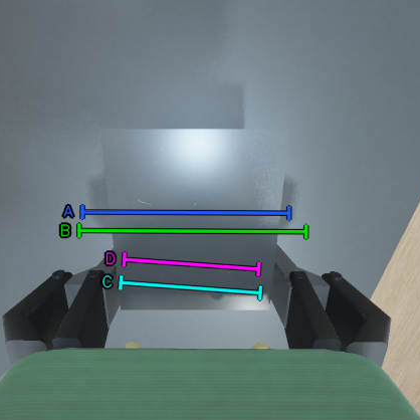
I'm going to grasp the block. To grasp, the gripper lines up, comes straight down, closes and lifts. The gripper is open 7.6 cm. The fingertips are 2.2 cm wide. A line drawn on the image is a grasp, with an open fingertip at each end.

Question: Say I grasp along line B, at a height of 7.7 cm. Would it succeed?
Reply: No
